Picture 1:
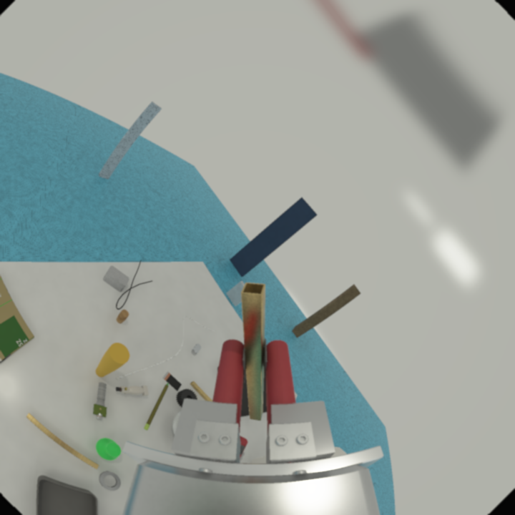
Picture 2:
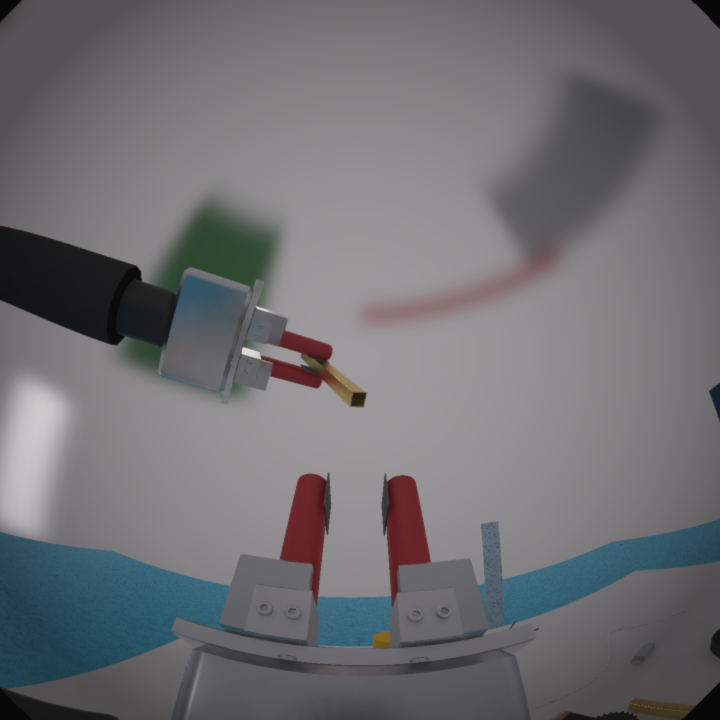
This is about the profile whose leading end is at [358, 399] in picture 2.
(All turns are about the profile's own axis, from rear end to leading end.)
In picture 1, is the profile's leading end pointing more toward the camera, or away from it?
Away

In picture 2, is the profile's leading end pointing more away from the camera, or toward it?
Toward
